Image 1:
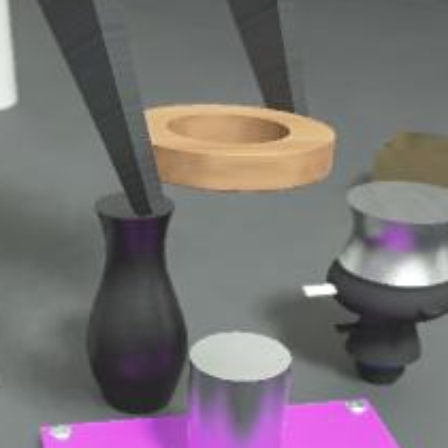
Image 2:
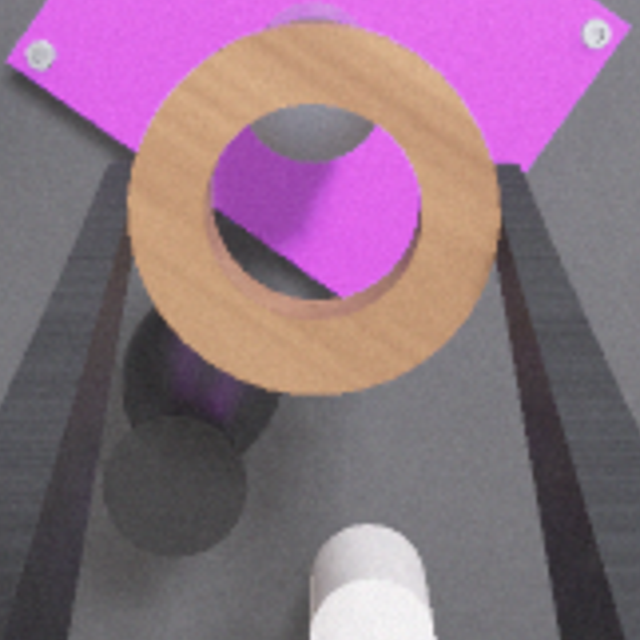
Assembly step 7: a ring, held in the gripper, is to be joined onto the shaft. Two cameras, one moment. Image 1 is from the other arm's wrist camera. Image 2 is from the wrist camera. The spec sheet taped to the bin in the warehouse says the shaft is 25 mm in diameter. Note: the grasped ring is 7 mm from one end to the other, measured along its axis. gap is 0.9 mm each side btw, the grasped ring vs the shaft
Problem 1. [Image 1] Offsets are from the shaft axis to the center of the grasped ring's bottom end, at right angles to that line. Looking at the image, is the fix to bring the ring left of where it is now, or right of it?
The fix is to bring it right.
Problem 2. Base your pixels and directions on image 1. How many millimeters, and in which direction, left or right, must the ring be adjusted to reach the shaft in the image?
5.7 mm, right
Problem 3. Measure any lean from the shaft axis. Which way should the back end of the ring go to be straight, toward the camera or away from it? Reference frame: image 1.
Toward the camera, by 2°.
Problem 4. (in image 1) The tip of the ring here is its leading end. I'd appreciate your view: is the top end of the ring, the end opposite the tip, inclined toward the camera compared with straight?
No
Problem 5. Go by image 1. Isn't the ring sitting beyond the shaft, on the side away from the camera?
Yes
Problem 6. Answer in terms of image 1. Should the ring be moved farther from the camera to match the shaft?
No
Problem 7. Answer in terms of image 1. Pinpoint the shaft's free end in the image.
(240, 355)
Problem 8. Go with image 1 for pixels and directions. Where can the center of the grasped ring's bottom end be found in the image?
(226, 161)
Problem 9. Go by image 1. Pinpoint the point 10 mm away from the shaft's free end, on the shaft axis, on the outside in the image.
(242, 318)
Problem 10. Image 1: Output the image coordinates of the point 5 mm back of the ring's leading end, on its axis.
(227, 137)
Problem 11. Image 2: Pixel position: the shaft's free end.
(312, 90)
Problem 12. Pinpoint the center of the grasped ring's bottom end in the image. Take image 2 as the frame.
(314, 198)
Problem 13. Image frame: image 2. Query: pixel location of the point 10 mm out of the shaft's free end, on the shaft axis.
(312, 99)
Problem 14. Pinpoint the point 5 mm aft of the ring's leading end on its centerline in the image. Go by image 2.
(313, 208)
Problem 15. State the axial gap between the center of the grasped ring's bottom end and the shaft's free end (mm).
45.5 mm
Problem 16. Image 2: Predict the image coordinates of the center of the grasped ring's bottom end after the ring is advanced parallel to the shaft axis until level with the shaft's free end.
(314, 132)
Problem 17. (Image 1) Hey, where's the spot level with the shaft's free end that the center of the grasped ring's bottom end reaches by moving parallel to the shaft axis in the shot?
(217, 346)
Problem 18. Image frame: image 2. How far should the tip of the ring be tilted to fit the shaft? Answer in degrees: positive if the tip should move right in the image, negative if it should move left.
-2°
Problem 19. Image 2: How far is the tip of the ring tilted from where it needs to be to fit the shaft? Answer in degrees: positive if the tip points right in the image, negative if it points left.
+2°
